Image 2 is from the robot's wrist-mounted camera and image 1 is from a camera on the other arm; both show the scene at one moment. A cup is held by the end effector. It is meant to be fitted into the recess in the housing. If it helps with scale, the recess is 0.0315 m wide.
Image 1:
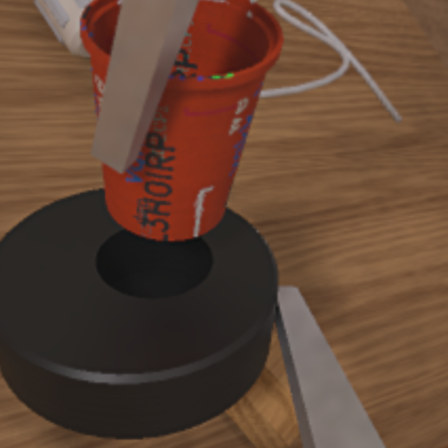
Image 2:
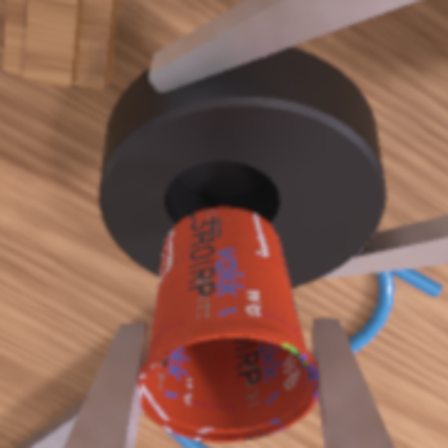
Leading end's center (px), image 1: [165, 199]
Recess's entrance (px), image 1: [154, 258]
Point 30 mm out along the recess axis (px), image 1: [151, 160]
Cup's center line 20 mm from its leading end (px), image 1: [172, 129]
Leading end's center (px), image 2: [222, 252]
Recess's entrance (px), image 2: [222, 203]
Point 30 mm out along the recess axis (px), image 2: [222, 292]
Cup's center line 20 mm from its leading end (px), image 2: [225, 311]
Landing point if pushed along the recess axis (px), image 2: [222, 193]
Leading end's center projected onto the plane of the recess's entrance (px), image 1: [166, 262]
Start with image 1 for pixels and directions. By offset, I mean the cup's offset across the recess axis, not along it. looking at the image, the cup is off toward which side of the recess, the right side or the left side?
the right side
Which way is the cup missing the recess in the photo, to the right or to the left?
It's missing it to the right.
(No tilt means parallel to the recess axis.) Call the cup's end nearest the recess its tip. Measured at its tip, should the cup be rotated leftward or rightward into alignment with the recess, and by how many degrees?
Rightward, 4.6°
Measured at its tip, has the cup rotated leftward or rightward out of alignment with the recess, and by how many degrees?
Leftward, 4.6°
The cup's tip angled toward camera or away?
away
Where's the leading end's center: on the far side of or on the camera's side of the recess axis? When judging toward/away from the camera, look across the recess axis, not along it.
Camera's side
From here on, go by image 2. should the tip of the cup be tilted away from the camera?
no
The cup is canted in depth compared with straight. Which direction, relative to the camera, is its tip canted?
Away from the camera
